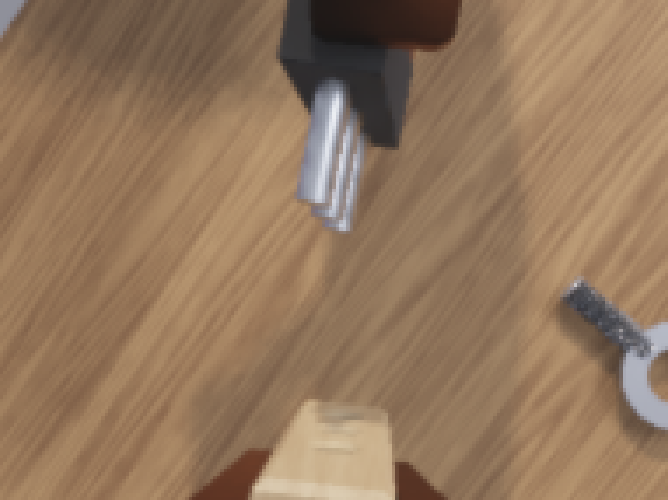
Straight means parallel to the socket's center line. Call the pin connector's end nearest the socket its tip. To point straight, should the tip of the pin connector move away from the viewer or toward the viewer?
away
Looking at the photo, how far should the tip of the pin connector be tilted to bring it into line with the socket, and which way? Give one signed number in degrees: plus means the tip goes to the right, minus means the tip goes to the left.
5°
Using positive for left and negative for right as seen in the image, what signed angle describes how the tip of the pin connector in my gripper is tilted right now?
5°
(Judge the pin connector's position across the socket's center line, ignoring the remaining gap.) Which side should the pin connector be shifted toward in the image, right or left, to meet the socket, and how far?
Right, 4.9 mm
